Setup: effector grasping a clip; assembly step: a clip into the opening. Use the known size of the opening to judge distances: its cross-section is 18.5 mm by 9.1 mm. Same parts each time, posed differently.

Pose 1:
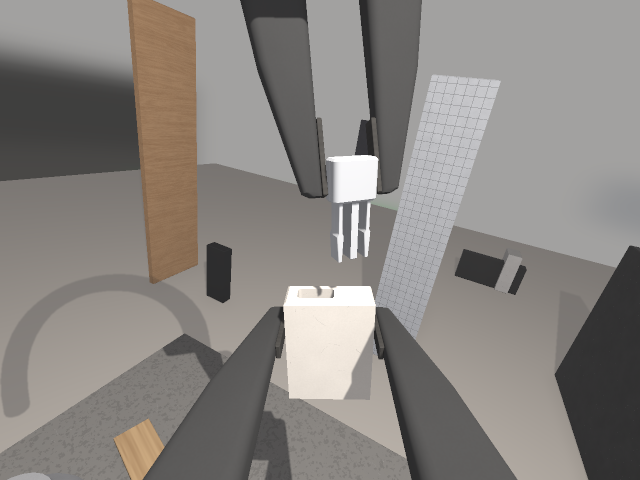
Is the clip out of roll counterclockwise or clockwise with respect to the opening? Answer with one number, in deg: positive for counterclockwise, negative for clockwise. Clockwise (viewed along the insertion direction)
+26
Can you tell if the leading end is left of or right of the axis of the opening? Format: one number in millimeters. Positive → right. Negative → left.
+16
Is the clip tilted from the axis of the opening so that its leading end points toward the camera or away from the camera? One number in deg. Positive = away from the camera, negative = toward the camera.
+1
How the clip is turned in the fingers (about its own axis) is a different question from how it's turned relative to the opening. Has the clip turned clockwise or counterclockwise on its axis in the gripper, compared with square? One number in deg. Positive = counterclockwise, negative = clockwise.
+12
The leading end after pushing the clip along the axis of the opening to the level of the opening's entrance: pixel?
(348,296)

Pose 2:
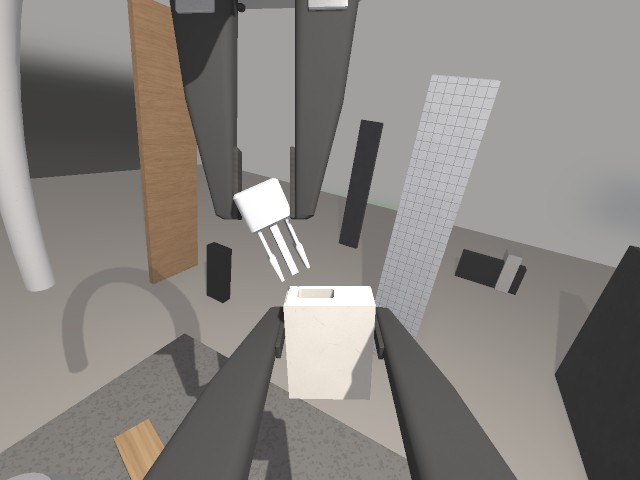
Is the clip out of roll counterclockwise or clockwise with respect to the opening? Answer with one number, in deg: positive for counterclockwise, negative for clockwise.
+21
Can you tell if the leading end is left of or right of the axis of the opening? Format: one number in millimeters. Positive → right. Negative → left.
-10
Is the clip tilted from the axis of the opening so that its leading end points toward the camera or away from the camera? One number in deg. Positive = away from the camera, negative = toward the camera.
-1
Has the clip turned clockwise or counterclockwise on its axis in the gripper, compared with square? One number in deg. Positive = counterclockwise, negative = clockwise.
+21
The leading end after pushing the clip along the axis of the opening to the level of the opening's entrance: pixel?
(295,293)

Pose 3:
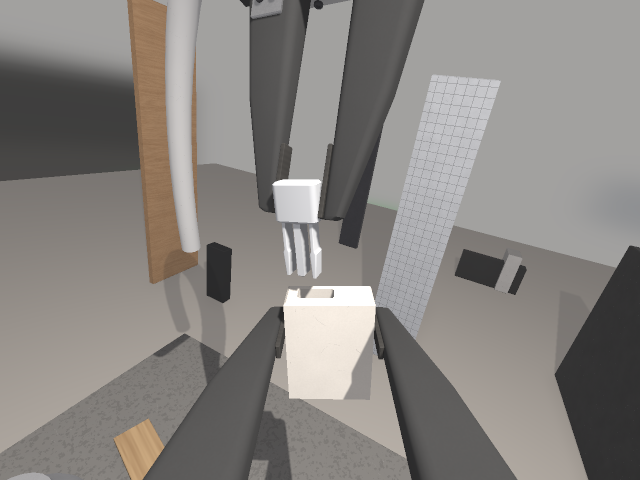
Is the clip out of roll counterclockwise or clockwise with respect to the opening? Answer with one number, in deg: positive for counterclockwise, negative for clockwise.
-20
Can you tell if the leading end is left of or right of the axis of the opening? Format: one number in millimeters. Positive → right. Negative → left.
-5
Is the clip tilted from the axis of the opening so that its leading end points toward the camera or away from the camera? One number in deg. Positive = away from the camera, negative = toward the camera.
-1
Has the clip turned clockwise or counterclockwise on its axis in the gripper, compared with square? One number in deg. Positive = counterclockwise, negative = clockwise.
+5
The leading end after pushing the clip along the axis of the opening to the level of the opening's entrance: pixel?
(305,293)

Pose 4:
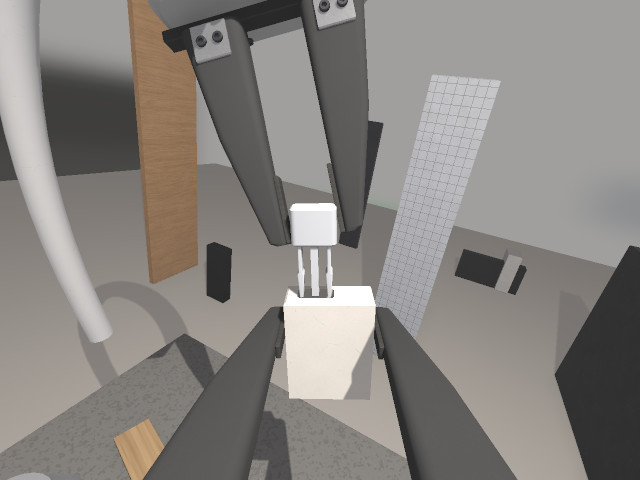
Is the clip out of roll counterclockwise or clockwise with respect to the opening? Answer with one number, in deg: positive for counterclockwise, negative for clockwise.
0
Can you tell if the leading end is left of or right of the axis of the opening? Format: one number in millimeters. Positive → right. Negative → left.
0
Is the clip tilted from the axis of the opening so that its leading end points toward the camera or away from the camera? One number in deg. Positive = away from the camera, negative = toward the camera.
0
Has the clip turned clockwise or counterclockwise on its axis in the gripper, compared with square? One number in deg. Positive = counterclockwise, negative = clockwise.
0
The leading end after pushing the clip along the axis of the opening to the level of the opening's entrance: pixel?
(315,293)

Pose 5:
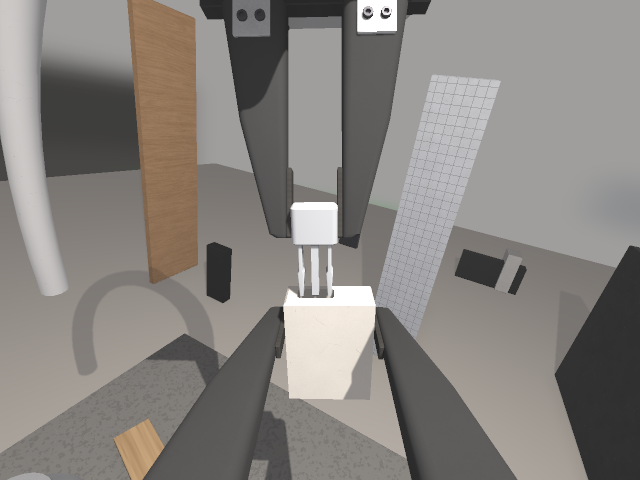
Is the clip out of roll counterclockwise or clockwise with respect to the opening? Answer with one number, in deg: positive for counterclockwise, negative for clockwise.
0
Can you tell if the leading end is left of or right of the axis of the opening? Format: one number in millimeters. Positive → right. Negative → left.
0
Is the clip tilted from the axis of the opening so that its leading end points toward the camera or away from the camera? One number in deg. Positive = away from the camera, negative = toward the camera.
0
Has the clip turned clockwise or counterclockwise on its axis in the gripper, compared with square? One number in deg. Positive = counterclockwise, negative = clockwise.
0
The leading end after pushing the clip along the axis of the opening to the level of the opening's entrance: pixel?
(315,293)

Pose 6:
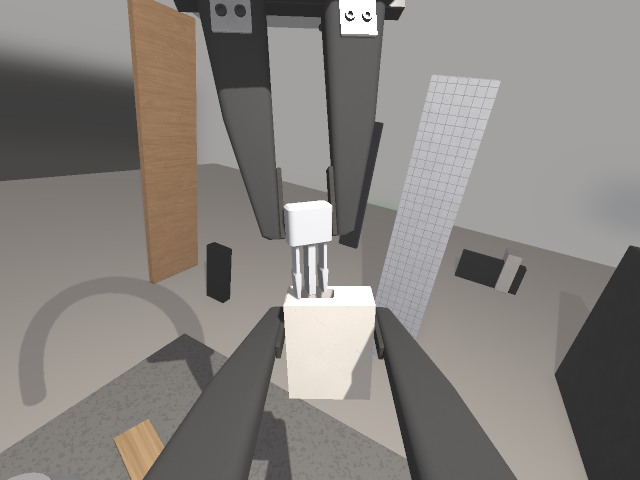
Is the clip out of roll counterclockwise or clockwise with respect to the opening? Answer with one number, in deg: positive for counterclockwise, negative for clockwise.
+23
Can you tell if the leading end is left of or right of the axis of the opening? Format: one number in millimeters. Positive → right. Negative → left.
-3
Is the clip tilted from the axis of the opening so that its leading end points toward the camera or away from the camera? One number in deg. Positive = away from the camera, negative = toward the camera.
0
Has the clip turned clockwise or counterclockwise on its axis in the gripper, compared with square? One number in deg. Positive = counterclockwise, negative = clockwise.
+12
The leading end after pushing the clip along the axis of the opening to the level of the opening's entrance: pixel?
(310,293)

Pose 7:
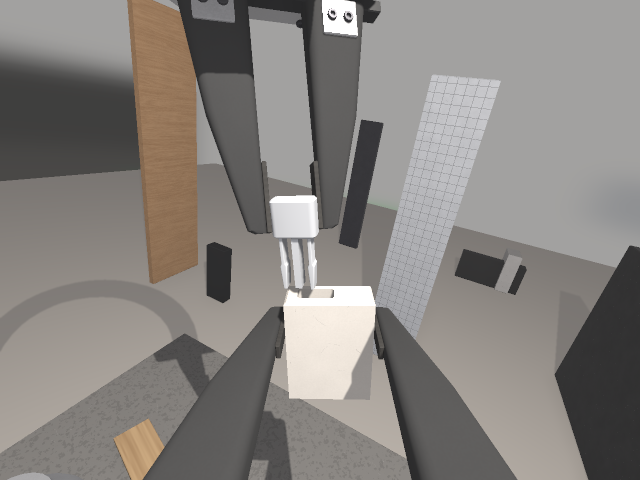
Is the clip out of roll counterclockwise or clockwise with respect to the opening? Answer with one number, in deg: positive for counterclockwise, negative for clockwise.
-9
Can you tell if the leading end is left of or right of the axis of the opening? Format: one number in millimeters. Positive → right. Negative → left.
-8
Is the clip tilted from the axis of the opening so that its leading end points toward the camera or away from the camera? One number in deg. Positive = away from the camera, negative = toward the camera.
0
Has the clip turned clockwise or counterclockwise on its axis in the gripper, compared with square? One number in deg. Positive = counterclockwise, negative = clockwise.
-28
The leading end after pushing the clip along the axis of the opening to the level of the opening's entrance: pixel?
(300,291)

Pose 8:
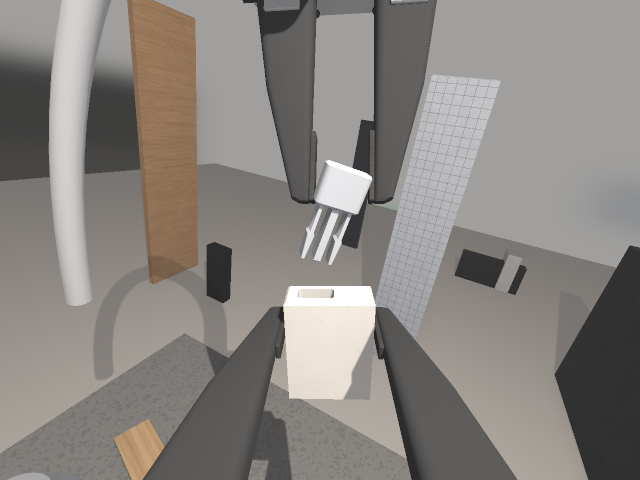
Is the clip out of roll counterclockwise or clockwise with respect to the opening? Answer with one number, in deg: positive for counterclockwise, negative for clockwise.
+11
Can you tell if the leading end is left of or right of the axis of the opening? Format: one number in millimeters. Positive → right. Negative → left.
0
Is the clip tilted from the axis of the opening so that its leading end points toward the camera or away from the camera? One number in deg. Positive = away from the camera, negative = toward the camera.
+1
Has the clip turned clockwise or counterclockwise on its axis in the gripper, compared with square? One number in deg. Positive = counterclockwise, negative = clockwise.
+15
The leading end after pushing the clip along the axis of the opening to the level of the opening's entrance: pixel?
(315,292)
